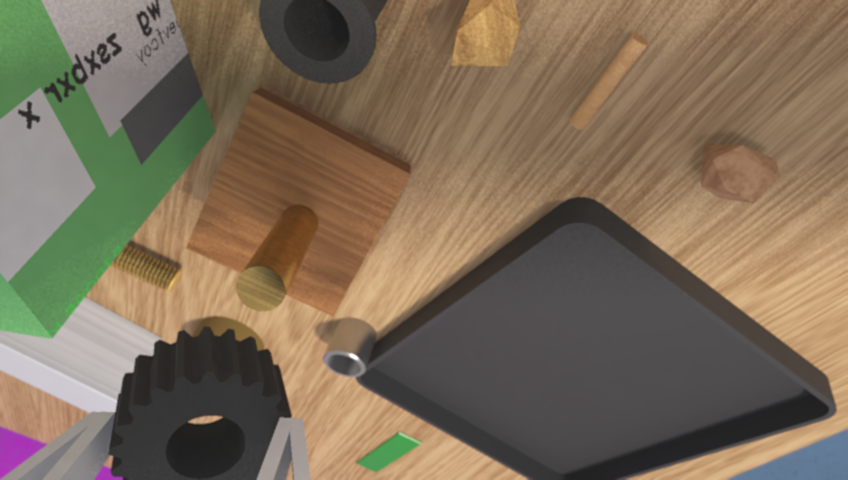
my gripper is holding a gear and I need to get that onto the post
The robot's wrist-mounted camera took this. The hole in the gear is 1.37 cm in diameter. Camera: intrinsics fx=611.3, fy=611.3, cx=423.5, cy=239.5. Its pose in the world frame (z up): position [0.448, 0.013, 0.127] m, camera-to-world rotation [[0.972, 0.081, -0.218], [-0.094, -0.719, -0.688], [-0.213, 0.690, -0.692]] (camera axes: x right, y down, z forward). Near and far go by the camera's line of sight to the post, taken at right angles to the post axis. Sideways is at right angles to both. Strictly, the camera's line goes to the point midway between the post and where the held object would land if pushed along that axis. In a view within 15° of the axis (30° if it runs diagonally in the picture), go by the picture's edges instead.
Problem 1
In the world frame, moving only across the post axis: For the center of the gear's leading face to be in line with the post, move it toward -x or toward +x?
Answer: +x

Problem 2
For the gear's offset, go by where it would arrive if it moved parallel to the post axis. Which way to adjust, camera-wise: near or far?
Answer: Near.

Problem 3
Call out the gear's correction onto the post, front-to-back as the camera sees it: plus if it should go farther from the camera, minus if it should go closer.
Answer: -6.0 mm

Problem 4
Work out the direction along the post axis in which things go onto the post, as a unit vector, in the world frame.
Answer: [-0.23, -0.39, -0.89]

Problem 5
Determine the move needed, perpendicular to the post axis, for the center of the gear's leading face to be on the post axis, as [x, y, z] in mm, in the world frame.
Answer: [2.4, 4.8, -2.7]

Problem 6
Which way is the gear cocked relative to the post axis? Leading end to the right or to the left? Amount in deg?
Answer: 17 degrees left

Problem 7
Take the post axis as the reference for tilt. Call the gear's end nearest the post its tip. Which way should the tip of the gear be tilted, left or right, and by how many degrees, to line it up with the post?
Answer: Right, 17 degrees

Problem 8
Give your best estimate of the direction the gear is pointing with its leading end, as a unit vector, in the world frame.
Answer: [-0.55, -0.31, -0.77]
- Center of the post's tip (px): x=260, y=289
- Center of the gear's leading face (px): x=204, y=395
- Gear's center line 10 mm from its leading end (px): x=205, y=425
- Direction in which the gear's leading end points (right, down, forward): [-0.34, -0.35, 0.87]
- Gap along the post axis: 38.8 mm
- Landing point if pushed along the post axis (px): x=253, y=308
